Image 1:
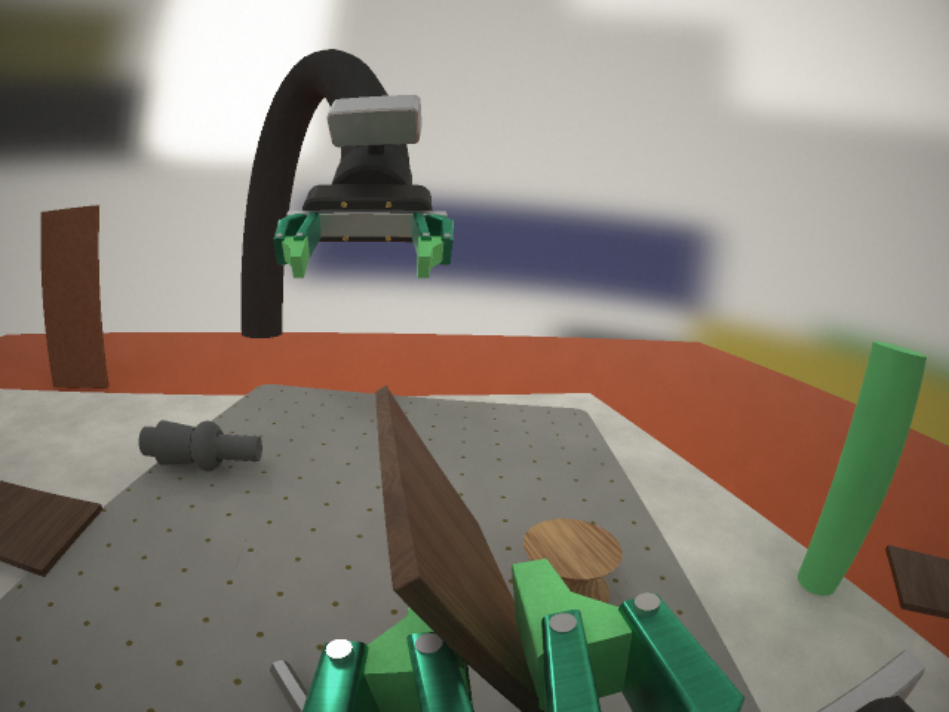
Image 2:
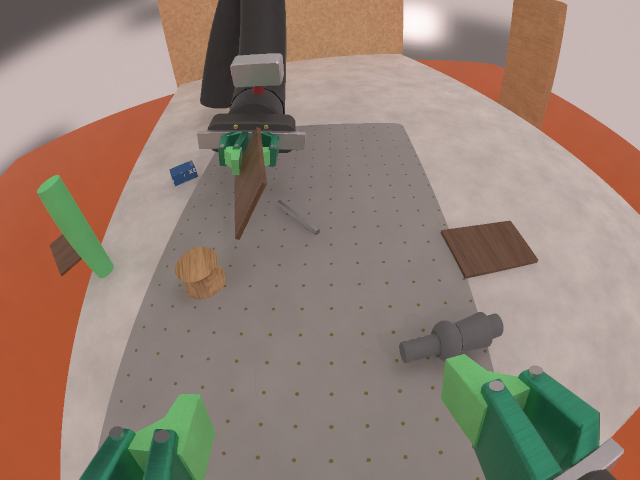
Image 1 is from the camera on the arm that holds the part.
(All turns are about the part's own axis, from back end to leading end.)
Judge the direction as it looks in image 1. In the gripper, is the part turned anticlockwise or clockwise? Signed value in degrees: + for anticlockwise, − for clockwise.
23

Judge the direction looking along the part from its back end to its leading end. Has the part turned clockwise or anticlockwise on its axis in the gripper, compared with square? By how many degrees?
23° anticlockwise

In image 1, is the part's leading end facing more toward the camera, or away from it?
away

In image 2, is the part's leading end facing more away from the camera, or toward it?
toward

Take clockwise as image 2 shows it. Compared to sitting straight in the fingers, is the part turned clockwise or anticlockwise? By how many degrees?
23° clockwise

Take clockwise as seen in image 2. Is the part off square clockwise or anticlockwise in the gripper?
clockwise
